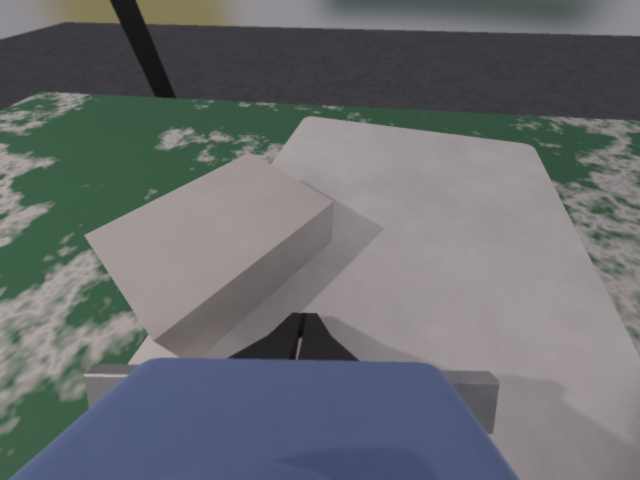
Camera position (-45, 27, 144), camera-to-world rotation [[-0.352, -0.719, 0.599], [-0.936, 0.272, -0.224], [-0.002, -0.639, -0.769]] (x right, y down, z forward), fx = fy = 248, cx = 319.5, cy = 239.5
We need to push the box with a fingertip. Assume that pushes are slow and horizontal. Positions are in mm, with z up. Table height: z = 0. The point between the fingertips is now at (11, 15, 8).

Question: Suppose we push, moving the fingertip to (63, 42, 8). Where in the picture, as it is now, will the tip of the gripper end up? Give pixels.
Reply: (242, 259)

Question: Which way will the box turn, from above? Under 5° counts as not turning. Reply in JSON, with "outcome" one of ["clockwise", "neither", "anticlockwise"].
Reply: {"outcome": "neither"}
